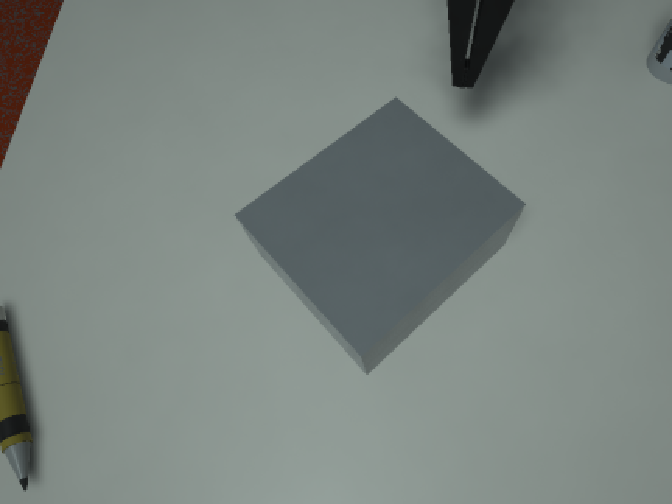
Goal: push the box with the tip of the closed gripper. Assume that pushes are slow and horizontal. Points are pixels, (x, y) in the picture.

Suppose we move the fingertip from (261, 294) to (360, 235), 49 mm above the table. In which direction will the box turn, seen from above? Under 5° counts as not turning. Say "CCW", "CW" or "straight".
straight
